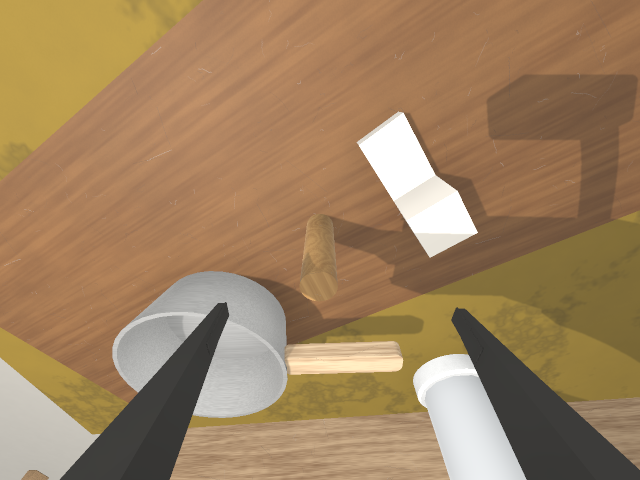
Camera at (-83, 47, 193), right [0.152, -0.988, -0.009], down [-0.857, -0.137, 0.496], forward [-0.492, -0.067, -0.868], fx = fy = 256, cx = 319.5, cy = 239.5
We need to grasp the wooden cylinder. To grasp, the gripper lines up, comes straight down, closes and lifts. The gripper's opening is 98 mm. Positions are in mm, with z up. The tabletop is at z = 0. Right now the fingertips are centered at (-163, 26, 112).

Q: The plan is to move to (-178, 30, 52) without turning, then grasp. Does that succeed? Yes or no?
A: Yes
